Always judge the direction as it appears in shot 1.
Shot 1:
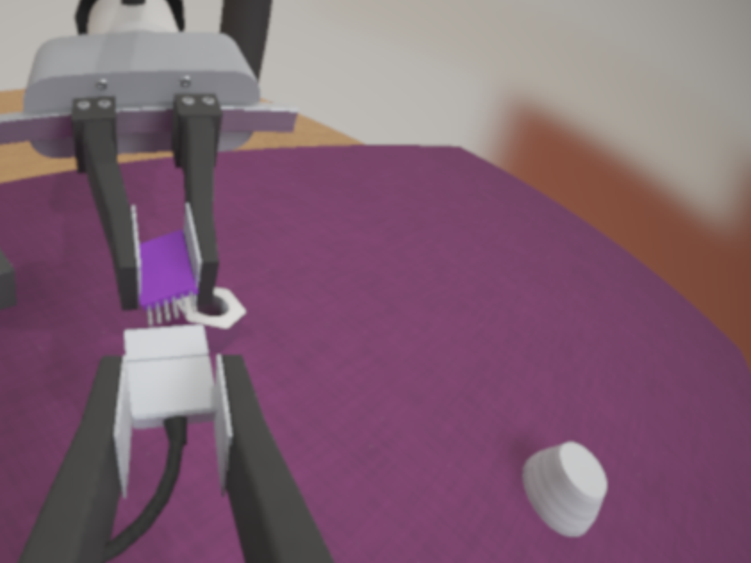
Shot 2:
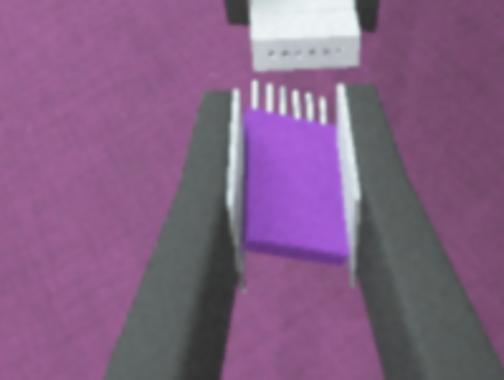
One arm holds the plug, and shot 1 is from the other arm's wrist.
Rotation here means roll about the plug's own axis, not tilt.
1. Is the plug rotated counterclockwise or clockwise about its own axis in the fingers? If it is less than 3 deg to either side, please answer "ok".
counterclockwise
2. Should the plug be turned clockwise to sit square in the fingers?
yes
